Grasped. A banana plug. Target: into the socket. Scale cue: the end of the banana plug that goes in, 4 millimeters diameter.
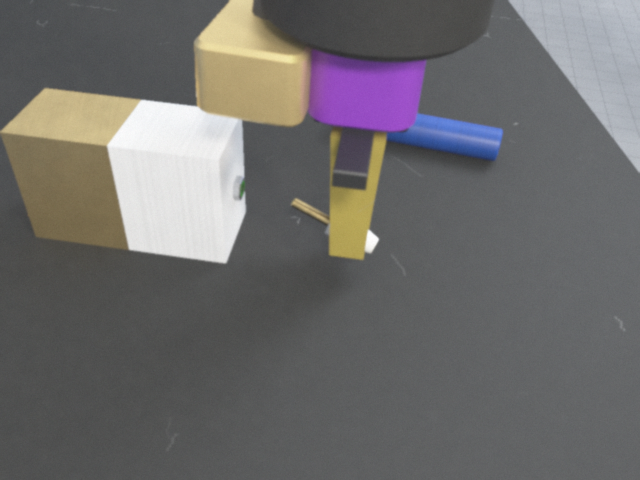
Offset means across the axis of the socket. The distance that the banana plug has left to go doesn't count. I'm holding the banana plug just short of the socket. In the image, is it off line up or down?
down
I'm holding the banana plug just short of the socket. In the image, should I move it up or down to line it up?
up
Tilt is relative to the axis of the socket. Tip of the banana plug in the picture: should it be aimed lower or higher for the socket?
lower
